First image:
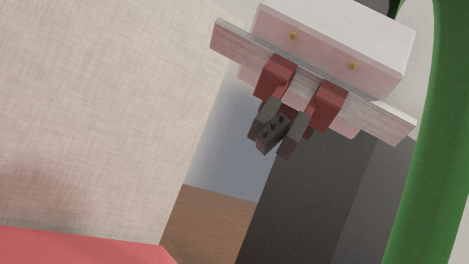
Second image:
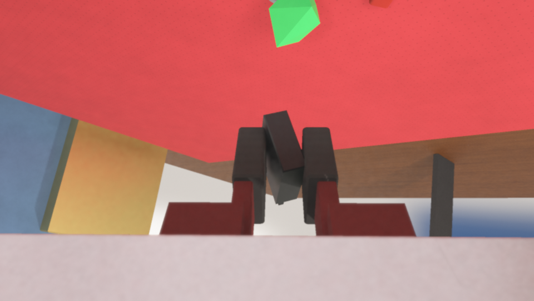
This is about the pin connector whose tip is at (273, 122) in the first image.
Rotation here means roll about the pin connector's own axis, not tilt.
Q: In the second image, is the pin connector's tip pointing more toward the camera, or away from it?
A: away
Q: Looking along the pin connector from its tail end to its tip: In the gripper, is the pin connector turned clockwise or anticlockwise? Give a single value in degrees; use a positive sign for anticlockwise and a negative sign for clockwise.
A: 17
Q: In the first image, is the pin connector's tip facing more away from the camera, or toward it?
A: toward
